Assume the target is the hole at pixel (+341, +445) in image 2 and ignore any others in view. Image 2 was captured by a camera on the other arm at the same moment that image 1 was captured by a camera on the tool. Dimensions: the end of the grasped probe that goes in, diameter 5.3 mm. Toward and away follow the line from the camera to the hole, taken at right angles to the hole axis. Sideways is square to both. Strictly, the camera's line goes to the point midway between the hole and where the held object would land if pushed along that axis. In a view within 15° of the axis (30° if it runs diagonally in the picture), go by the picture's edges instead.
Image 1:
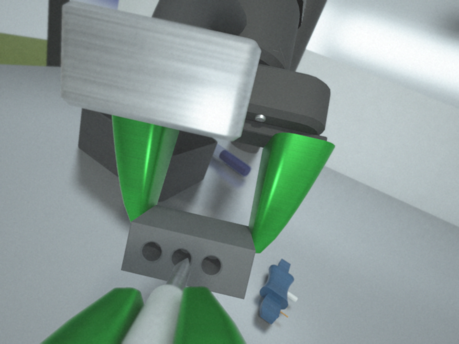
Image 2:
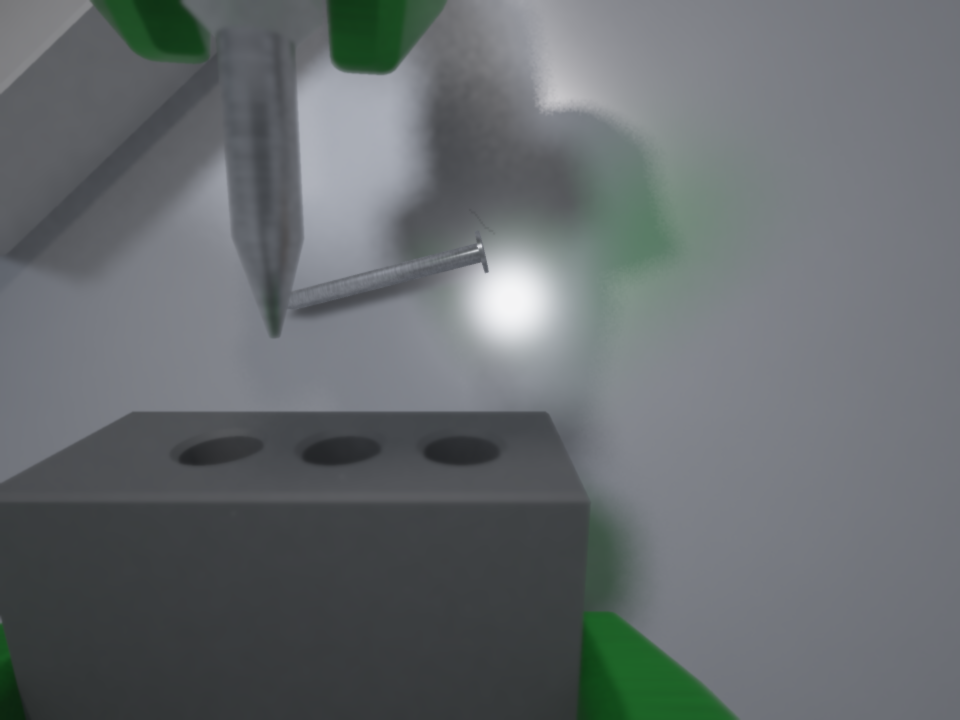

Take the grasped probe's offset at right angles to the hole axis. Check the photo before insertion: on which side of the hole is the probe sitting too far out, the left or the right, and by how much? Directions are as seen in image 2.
The left, 5.0 mm
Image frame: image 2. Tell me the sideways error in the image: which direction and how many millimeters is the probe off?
Left, 5.0 mm
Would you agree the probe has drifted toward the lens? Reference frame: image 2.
Yes
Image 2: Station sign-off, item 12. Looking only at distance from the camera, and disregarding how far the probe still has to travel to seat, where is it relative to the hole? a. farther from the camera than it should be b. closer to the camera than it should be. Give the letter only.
b
